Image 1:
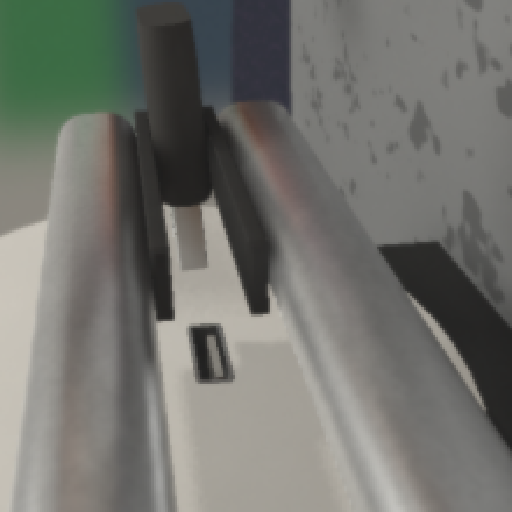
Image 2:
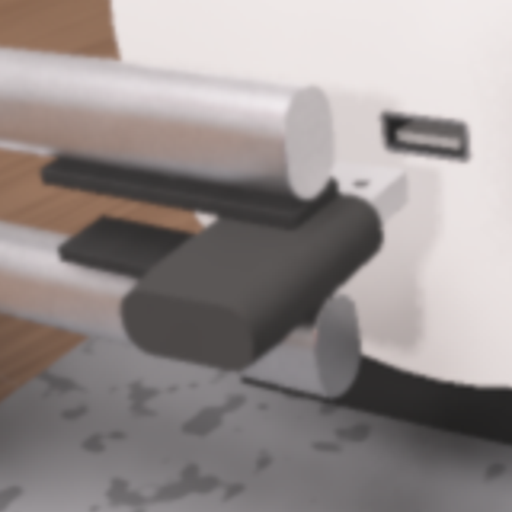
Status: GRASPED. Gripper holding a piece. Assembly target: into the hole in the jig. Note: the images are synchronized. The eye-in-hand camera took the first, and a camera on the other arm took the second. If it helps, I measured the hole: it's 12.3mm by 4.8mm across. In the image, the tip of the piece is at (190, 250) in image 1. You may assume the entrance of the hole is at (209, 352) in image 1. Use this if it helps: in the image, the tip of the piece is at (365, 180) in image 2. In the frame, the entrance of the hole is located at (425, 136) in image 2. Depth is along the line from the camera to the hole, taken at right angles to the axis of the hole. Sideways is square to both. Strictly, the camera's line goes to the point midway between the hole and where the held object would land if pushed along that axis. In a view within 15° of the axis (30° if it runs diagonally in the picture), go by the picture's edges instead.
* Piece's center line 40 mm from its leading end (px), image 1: (162, 16)
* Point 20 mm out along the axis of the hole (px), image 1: (203, 245)
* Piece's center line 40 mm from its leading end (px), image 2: (187, 328)
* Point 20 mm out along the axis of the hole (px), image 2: (349, 199)
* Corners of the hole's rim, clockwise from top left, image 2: (384, 115), (464, 125), (466, 158), (387, 147)
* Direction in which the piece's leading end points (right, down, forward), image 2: [0.34, -0.44, 0.83]
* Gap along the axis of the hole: 18.3 mm
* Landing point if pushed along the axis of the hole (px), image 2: (434, 123)
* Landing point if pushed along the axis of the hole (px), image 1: (196, 346)
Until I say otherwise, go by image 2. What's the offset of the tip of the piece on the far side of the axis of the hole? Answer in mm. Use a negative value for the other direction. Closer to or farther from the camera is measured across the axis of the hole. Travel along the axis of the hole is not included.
-2.5
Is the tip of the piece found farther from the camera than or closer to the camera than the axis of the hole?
Closer
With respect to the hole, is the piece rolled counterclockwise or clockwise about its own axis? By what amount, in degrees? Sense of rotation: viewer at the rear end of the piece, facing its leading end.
0°
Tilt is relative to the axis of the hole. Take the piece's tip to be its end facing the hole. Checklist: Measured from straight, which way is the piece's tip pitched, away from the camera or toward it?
The tip is pitched 4° away from the camera.
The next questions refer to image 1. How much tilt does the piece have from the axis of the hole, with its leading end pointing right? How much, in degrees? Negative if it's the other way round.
3
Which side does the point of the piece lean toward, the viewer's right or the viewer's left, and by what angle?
The viewer's right, 3°
